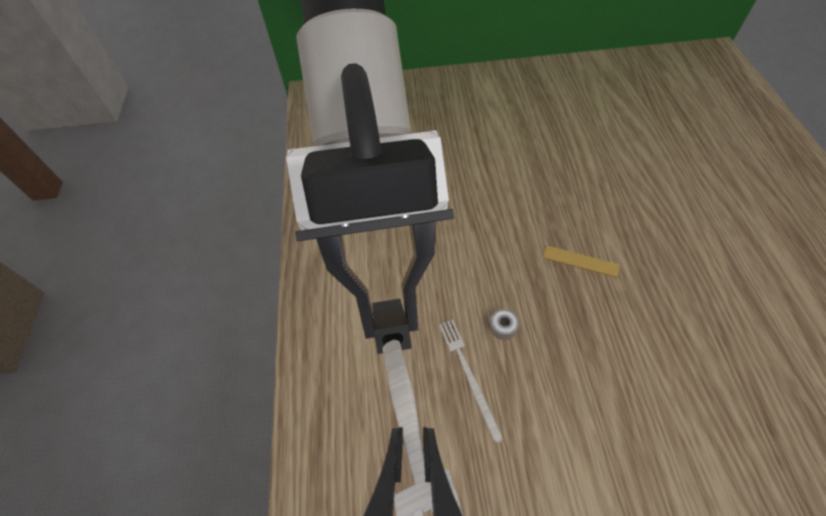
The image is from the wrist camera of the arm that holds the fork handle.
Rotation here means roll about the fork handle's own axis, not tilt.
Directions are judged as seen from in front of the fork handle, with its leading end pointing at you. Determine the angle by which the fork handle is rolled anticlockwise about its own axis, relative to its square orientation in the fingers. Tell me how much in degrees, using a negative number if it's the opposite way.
-25

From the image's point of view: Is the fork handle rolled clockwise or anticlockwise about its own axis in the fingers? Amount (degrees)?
anticlockwise, 25 deg

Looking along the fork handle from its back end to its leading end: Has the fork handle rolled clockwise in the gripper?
no

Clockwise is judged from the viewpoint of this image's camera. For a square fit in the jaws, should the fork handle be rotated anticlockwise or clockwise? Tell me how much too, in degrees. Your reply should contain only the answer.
clockwise, 25 deg
